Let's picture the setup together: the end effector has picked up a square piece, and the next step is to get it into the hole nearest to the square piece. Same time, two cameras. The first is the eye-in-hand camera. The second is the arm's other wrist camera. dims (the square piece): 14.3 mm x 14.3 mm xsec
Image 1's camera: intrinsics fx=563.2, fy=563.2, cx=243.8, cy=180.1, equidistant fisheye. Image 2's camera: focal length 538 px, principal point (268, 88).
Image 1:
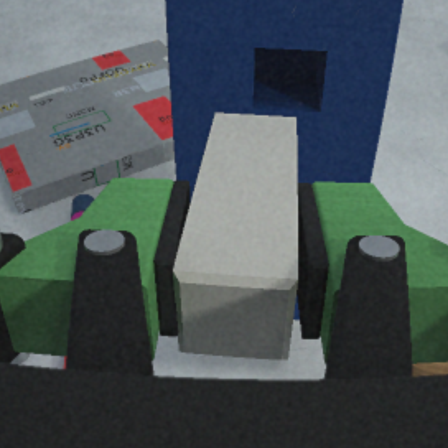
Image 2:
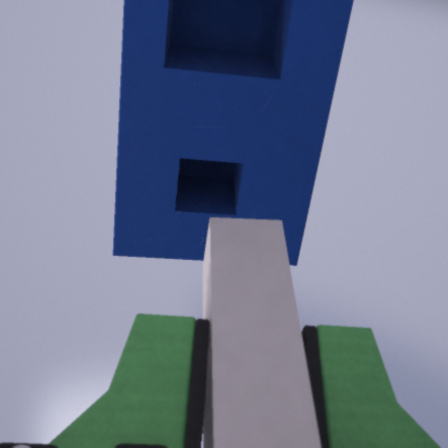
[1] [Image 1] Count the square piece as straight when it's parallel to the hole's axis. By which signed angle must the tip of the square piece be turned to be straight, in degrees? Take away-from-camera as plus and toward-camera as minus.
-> -7.4°
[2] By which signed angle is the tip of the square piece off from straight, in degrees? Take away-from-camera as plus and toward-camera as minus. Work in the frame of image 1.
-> +7.4°
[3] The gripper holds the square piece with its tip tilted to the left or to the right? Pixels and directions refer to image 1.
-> The tip is tilted to the right.
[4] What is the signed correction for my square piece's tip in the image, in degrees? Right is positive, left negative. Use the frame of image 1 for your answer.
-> -1.7°
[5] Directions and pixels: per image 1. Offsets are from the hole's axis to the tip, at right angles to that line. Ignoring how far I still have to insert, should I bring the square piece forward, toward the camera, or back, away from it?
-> I should bring it forward.
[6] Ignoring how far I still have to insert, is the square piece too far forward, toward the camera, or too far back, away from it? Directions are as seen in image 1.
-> It's too far back.
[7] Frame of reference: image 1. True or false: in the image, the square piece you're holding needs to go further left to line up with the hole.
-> False
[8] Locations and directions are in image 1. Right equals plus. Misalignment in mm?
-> -6.8 mm
